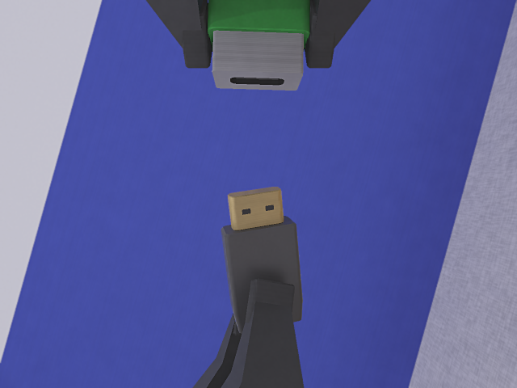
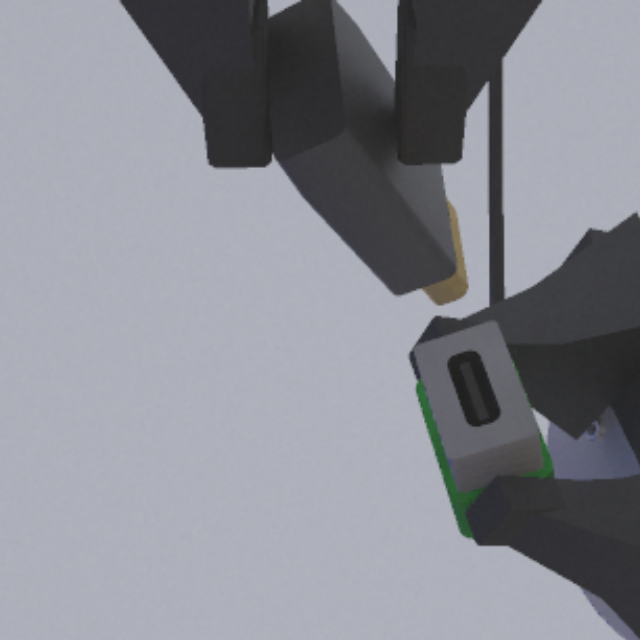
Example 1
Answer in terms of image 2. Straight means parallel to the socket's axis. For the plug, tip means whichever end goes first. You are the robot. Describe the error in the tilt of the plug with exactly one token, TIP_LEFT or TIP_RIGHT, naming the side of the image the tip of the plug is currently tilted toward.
TIP_RIGHT
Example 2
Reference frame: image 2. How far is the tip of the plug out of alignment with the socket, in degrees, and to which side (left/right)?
15 degrees, right
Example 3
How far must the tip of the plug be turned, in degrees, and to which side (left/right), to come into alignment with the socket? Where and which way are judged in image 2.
15 degrees, left
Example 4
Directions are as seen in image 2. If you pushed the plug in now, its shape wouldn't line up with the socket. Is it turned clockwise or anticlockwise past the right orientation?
It's turned clockwise past it.
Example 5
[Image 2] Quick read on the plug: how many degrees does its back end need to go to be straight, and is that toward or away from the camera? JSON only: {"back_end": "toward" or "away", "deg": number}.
{"back_end": "away", "deg": 10}
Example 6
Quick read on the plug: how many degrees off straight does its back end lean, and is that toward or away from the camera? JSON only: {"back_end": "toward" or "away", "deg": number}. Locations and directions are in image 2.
{"back_end": "toward", "deg": 10}
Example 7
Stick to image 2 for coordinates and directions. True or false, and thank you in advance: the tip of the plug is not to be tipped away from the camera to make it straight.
True
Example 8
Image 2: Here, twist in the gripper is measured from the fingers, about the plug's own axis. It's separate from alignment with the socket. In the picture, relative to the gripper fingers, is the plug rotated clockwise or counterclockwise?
It's rotated counterclockwise.
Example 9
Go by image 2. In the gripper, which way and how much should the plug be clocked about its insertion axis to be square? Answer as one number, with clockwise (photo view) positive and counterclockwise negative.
5°
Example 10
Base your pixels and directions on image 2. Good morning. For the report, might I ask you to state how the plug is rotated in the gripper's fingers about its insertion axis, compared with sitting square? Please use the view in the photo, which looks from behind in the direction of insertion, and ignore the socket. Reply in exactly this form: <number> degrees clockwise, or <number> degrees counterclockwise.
5 degrees counterclockwise
